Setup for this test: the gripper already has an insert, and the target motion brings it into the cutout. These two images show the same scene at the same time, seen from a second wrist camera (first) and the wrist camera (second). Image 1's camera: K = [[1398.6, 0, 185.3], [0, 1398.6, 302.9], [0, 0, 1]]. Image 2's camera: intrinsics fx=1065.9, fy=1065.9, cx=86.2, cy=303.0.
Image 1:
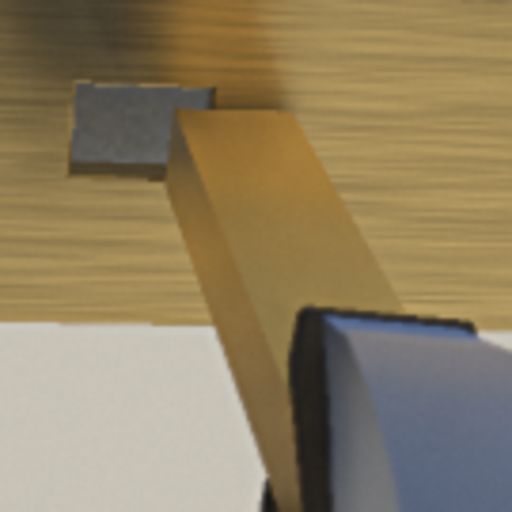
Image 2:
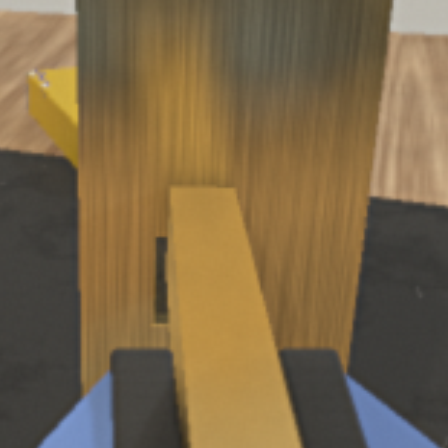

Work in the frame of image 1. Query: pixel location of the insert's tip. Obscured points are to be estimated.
[226, 146]
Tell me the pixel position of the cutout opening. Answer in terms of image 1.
[140, 133]
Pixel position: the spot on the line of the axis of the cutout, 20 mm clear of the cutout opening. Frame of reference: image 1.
[158, 247]
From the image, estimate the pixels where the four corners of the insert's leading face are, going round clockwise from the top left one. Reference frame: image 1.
[177, 111], [283, 114], [273, 180], [170, 178]
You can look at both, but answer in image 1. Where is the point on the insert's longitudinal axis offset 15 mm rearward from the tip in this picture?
[262, 225]
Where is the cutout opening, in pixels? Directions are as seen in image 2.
[191, 282]
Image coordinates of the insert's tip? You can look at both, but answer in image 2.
[199, 227]
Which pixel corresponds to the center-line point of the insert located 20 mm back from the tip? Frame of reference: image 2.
[208, 292]
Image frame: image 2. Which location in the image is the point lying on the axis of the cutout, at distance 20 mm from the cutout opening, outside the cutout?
[203, 364]
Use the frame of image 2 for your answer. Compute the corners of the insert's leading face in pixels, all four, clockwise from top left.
[173, 189], [229, 190], [224, 265], [170, 264]
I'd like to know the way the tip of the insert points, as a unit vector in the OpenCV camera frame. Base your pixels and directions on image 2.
[0.05, -0.41, 0.91]
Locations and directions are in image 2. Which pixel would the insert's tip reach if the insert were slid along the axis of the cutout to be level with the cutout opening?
[199, 225]
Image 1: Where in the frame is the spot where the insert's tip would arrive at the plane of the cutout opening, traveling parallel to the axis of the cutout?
[225, 143]
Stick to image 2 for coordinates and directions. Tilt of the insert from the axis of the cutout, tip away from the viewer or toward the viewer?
away
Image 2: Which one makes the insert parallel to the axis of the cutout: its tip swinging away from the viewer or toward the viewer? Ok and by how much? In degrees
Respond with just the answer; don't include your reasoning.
5 deg toward
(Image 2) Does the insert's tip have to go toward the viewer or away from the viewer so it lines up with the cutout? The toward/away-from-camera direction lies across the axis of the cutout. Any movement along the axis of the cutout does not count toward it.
away
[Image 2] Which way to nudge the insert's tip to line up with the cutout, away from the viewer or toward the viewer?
away
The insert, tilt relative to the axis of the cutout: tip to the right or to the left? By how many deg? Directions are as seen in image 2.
1 deg right
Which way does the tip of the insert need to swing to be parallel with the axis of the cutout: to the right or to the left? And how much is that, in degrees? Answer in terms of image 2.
1 deg left
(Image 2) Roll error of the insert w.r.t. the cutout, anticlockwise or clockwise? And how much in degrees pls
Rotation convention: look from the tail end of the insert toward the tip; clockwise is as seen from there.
1 deg clockwise
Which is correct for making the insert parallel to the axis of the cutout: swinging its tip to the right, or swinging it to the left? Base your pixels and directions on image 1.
right
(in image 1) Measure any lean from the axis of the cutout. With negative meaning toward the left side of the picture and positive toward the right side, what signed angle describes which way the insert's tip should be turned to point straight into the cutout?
+5°
